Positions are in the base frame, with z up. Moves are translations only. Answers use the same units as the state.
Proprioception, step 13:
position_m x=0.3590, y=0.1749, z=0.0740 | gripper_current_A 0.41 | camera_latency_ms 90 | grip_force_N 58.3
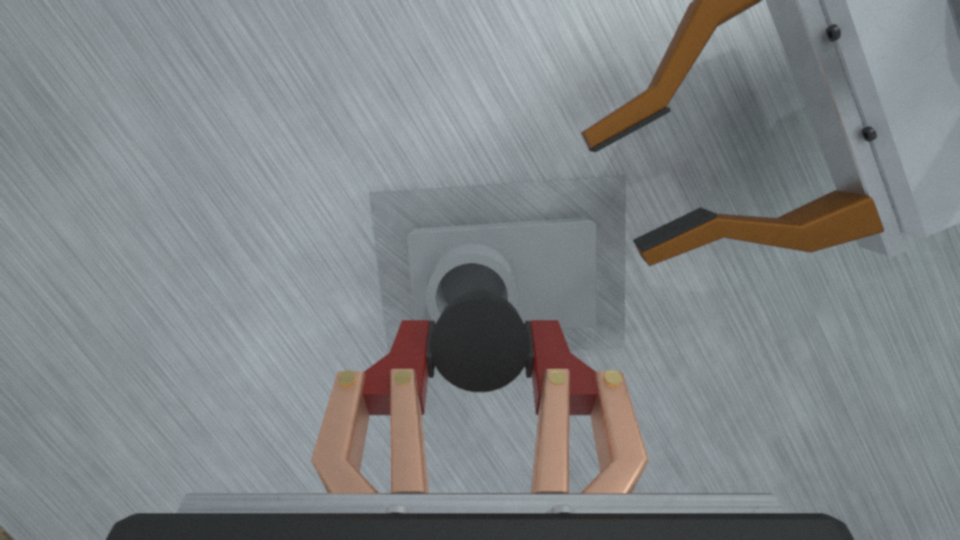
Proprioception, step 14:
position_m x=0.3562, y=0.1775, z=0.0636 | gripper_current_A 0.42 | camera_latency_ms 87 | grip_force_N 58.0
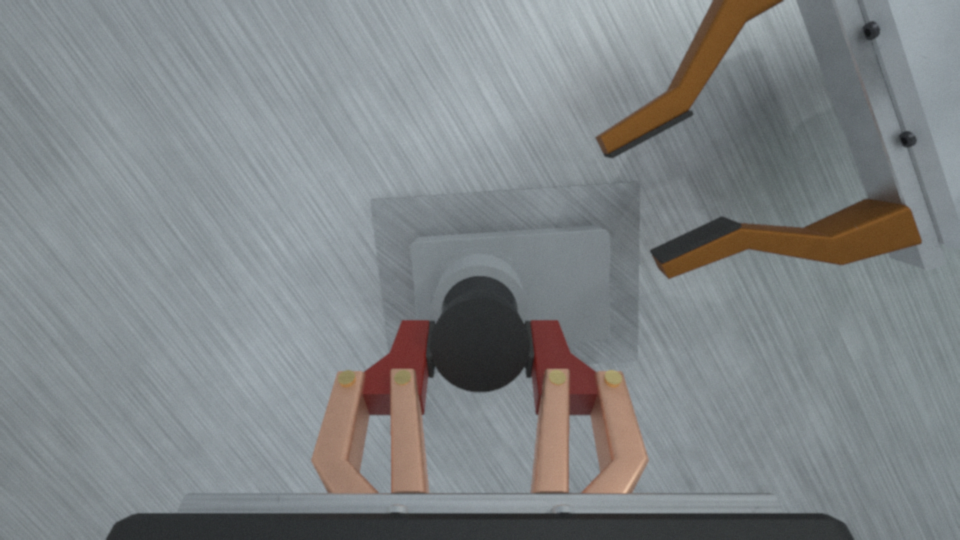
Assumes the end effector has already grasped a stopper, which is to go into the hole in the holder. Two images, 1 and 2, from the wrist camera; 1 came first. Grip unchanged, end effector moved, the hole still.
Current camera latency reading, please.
87 ms
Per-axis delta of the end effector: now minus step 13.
x=-0.0028, y=0.0026, z=-0.0104
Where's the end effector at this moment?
x=0.3562, y=0.1775, z=0.0636
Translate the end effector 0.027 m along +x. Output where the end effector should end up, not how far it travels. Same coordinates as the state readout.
x=0.3832, y=0.1775, z=0.0636
